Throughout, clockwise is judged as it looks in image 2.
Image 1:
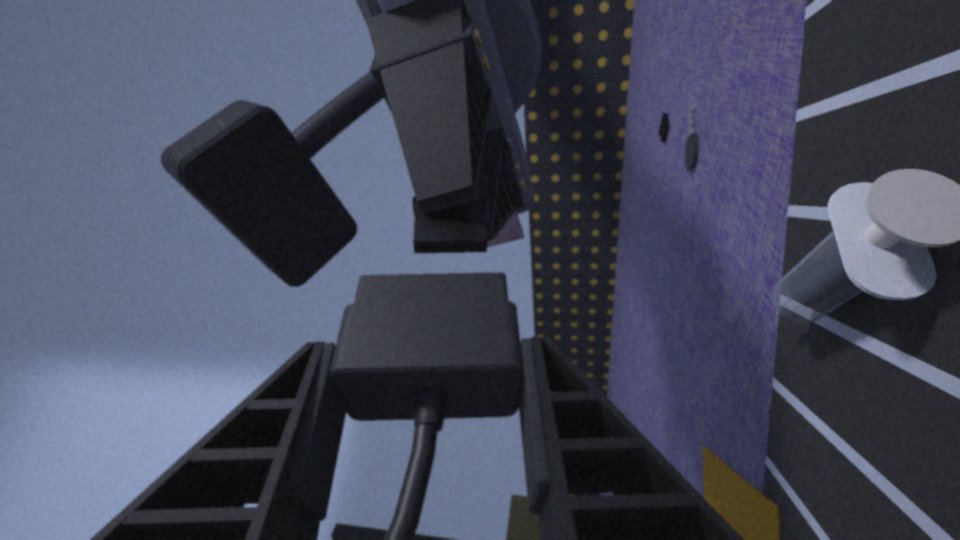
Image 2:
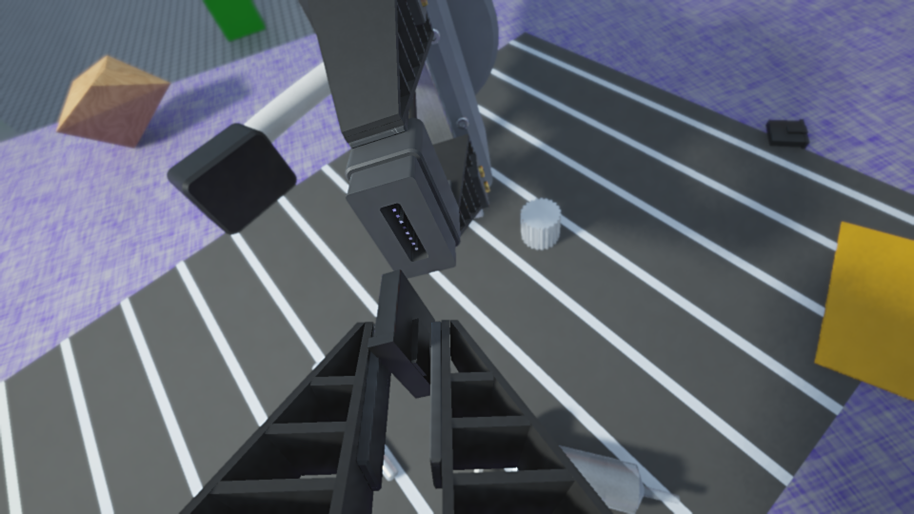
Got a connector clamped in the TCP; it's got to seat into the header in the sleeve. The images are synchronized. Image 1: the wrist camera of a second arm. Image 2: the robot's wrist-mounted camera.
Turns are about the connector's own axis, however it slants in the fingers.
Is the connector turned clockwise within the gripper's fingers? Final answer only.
No
